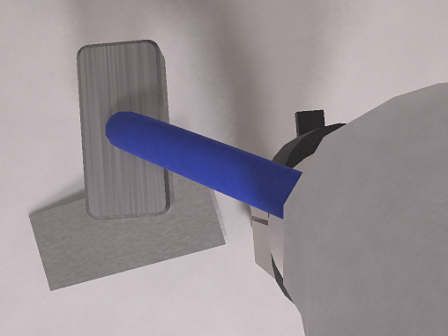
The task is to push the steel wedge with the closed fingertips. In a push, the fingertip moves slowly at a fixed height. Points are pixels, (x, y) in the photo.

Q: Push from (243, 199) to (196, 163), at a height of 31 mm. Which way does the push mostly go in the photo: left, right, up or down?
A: left

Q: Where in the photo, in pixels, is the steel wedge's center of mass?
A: (150, 220)

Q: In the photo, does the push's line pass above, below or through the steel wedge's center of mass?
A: Above it

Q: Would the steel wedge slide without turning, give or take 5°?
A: No.
